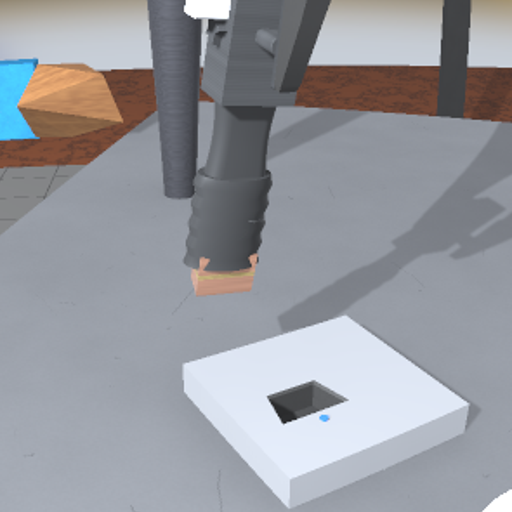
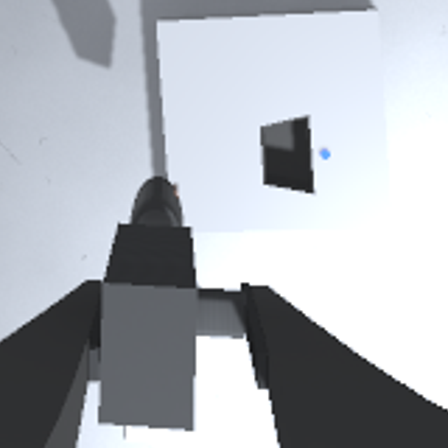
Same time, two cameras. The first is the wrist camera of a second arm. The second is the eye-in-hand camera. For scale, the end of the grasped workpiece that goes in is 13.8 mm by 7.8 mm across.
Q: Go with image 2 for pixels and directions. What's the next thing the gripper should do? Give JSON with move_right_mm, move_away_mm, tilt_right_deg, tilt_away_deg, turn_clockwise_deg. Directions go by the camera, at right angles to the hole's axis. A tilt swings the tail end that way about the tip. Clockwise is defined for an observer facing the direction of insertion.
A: {"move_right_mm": 24.1, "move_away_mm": -13.4, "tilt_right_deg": -5, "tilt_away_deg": 8, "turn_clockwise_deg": -5}
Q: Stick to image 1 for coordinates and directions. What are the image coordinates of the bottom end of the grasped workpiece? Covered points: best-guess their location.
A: (217, 285)
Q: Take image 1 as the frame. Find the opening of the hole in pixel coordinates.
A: (303, 399)
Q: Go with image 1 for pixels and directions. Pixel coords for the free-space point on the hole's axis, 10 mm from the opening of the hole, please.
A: (305, 362)
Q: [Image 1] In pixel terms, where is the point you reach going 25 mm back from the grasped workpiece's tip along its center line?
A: (232, 187)
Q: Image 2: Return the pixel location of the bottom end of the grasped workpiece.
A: (157, 216)
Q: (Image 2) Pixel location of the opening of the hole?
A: (286, 155)
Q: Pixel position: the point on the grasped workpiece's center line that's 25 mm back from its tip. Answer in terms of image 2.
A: (155, 246)
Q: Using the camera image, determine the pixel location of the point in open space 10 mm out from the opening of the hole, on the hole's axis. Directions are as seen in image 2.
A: (287, 167)
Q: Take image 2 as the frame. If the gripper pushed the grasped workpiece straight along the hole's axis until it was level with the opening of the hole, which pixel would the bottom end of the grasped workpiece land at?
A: (167, 189)
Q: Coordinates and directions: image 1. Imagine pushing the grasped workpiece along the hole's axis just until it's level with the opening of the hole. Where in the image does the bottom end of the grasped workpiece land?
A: (218, 353)
